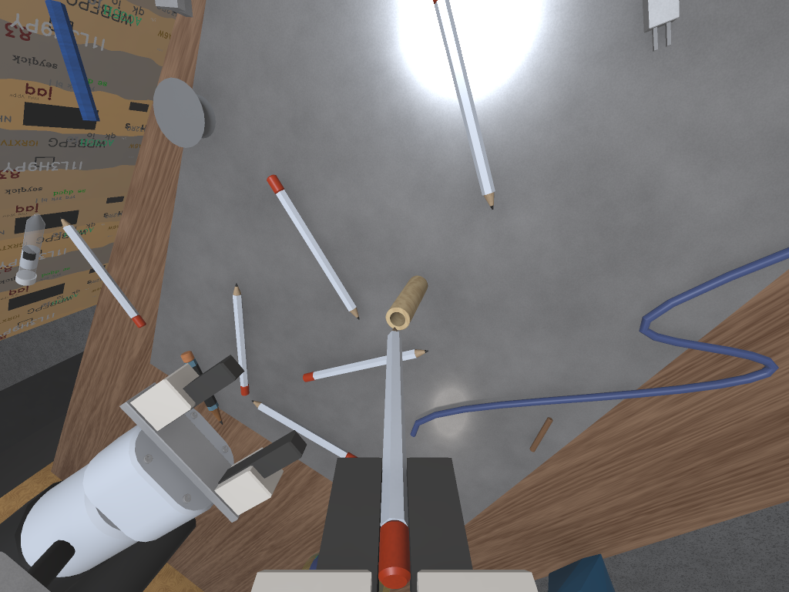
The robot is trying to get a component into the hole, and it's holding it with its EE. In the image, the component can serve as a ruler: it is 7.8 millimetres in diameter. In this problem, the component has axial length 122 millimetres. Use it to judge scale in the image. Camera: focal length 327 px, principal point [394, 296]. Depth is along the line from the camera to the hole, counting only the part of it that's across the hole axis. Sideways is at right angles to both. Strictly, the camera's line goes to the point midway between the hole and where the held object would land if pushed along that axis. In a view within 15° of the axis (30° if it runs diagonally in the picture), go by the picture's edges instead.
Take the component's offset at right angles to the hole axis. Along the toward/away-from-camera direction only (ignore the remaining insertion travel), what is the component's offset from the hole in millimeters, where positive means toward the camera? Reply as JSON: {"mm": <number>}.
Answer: {"mm": -4.7}

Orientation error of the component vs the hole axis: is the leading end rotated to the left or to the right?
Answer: left

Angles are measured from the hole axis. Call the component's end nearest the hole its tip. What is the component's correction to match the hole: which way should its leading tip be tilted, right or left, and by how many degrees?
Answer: Right, 14 degrees

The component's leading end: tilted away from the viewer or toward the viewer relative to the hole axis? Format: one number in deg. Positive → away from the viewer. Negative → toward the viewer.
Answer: +7

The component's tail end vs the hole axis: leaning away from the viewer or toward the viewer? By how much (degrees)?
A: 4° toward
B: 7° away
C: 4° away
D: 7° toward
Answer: D

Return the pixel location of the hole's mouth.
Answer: [397, 319]

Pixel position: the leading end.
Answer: [394, 327]

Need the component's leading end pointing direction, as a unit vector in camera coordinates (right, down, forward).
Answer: [0.00, -0.39, 0.92]

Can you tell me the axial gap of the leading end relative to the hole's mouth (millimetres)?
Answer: 1.9

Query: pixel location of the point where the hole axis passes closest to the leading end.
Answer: [396, 320]

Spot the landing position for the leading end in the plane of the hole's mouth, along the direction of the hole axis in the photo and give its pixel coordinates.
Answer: [395, 326]
